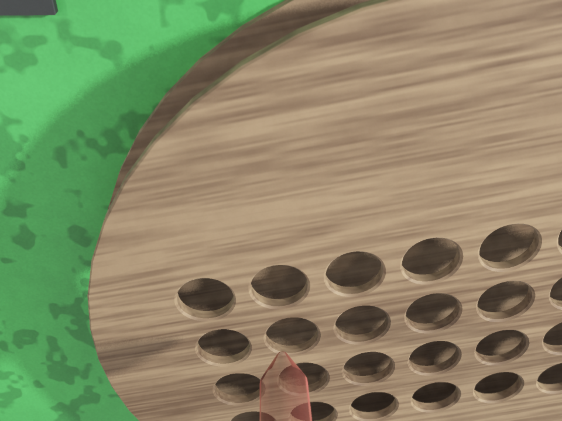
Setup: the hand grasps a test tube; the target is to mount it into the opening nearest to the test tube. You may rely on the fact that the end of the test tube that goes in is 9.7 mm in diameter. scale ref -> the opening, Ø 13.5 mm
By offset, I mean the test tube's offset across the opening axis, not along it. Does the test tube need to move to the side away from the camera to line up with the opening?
No
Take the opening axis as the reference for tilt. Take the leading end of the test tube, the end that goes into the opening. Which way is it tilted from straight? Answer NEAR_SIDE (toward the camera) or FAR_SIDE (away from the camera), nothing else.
FAR_SIDE
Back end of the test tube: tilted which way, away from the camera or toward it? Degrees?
Toward the camera, 11.4°
